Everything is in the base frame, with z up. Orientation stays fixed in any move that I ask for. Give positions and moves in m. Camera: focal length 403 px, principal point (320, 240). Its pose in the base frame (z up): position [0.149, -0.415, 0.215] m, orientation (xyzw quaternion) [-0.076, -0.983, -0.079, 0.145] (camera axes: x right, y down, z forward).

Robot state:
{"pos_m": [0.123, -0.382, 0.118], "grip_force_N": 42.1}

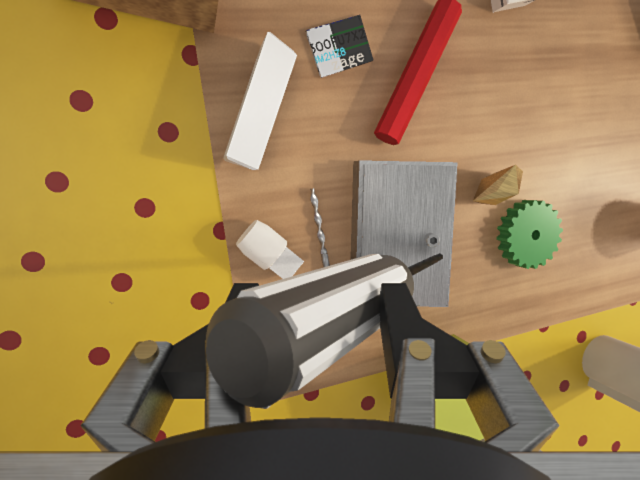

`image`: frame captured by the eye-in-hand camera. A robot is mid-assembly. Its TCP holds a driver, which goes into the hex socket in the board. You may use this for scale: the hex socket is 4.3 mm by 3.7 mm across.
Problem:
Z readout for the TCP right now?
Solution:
0.118 m
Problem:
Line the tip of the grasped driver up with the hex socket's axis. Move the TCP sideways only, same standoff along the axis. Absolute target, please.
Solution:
[0.124, -0.390, 0.117]
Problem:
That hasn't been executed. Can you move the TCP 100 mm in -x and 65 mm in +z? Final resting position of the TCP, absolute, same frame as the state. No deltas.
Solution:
[0.023, -0.382, 0.183]
